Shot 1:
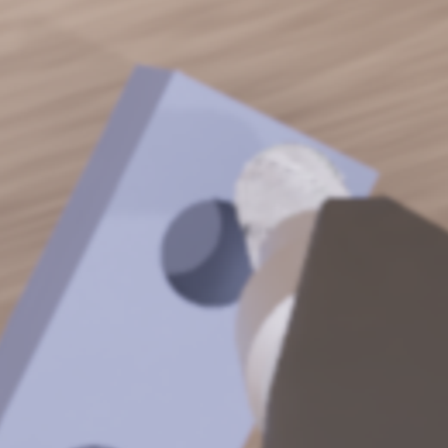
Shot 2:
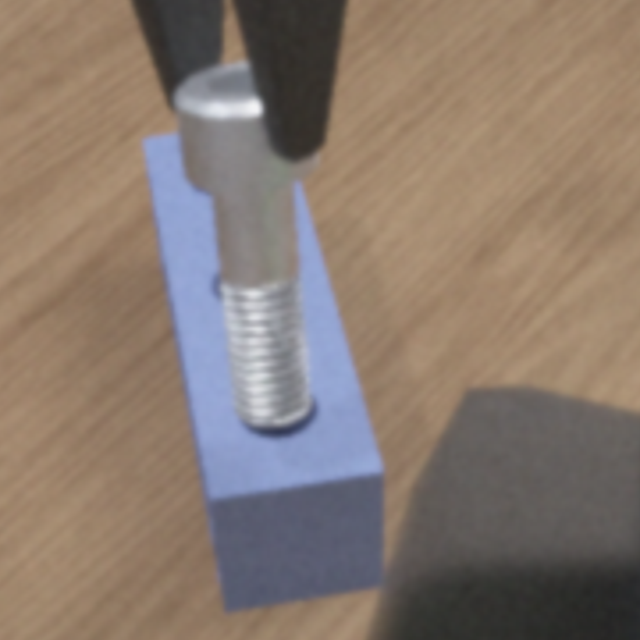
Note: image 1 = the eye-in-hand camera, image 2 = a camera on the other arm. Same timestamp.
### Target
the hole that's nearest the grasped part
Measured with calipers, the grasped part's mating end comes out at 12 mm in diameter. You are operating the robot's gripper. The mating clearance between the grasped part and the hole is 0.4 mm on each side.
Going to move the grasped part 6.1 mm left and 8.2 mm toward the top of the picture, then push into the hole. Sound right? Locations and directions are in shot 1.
No. That move goes the wrong way. Tilt the grasped part's tail end 7° right and 12° toward the top of the picture, pivoting on its leading end. Shift the grasped part 6.1 mm left and 8.2 mm toward the bottom of the picture. Then push it straight in.
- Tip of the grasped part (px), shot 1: (289, 192)
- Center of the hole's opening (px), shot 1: (214, 253)
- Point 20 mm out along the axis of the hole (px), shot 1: (253, 280)
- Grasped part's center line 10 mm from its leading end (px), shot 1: (300, 222)
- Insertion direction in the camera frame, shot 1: [-0.11, -0.08, 0.99]
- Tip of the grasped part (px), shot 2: (272, 407)
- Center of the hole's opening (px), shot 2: (277, 409)
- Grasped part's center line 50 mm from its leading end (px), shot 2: (242, 82)
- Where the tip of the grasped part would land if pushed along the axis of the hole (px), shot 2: (276, 455)
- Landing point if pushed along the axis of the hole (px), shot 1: (266, 183)
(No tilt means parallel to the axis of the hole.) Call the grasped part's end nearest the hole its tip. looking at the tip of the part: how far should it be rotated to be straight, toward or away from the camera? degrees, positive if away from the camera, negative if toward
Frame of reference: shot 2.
+14°
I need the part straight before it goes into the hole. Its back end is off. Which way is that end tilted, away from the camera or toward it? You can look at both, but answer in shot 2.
Away from the camera.
